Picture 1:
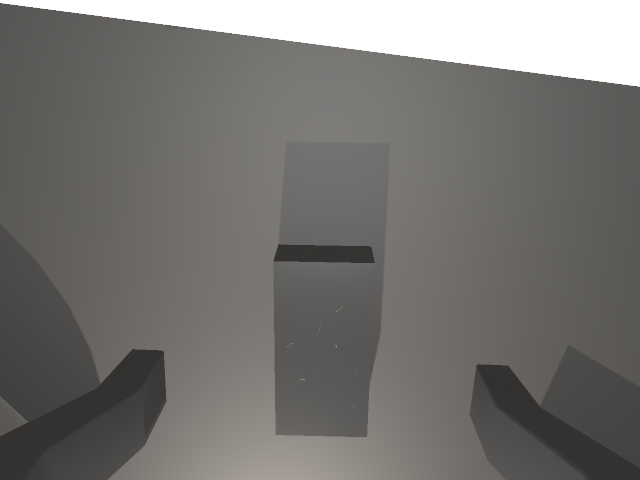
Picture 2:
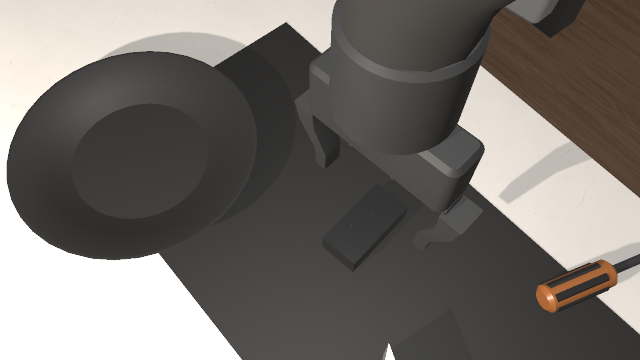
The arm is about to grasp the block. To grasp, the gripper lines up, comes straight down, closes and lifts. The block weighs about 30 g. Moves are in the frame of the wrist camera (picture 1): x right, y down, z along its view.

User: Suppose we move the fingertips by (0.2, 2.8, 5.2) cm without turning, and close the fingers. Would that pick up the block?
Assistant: Yes

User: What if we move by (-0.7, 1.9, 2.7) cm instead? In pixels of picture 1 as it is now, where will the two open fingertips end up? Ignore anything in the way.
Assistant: (165, 414) and (426, 425)

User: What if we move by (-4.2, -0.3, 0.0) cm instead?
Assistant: (12, 367) and (319, 381)

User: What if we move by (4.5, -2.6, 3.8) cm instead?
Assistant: (328, 272) and (575, 282)

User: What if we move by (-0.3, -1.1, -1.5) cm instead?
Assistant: (136, 347) and (478, 362)

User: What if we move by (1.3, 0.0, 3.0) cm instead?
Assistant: (229, 354) and (485, 365)
